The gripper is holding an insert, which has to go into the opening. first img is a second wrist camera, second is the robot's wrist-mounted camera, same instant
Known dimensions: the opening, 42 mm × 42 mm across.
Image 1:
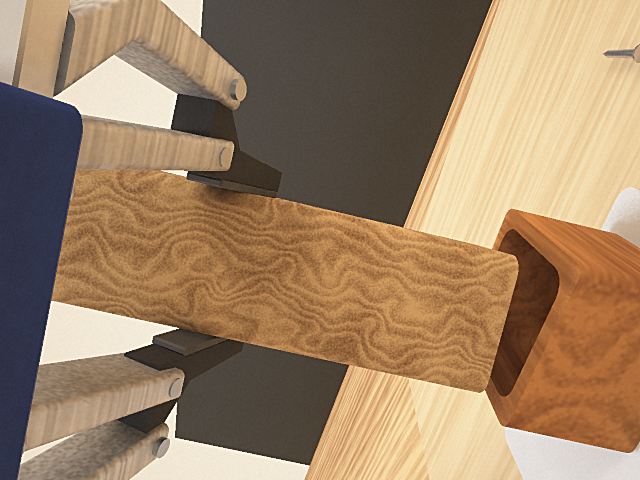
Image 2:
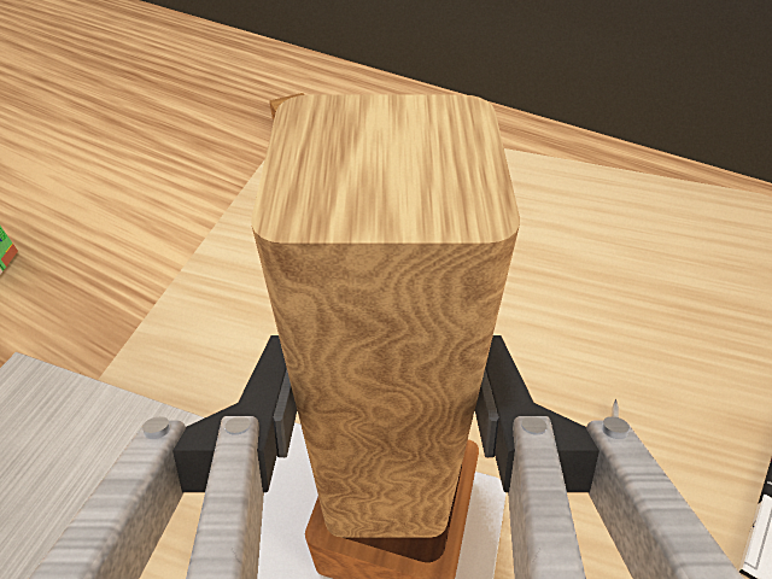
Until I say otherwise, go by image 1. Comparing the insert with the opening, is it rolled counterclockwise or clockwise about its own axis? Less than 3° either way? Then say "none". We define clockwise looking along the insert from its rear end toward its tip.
Counterclockwise
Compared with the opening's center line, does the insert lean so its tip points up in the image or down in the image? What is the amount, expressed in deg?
0°
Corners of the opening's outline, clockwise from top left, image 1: x=508, y=223, x=565, y=277, x=504, y=406, x=466, y=327
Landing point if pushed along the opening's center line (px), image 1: x=502, y=317
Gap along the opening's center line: 0.9 cm
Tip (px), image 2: x=386, y=476
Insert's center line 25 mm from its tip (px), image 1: x=398, y=294
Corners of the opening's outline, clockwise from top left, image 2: x=358, y=422, x=465, y=451, x=441, y=567, x=320, y=530
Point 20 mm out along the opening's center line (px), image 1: x=445, y=293
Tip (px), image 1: x=475, y=311
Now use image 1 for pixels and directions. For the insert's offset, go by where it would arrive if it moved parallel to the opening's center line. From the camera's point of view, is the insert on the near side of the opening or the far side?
The far side.
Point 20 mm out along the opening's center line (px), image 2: x=397, y=465
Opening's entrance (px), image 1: x=506, y=307
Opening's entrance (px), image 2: x=396, y=489
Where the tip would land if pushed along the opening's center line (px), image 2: x=386, y=486
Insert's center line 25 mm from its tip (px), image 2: x=386, y=444
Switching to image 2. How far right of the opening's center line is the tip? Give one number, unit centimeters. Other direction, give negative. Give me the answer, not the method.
-0.4
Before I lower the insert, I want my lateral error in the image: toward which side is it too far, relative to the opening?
The left.
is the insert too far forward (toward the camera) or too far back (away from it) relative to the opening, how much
too far back, 1 mm
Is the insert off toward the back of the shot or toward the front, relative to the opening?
Toward the back
